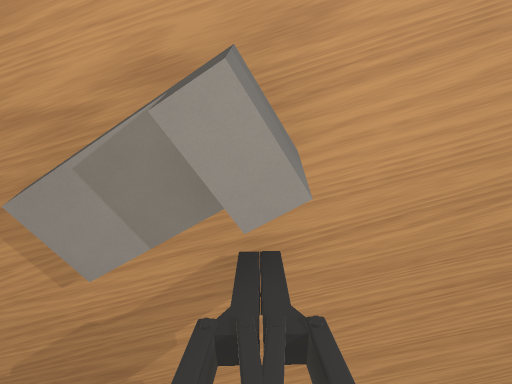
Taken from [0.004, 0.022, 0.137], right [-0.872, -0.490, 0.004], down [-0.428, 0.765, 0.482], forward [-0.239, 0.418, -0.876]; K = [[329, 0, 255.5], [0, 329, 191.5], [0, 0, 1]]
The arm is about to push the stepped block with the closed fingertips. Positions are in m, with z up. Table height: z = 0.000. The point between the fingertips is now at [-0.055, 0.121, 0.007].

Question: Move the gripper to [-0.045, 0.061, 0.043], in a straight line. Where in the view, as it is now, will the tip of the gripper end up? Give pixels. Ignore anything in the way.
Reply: [324, 207]

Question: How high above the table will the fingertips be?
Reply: 0.043 m

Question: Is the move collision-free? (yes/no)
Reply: no

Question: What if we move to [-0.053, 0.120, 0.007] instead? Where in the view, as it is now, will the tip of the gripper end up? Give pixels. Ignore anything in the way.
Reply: [257, 264]

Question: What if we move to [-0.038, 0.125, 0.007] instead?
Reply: [227, 258]

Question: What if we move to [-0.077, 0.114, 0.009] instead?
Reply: [303, 275]
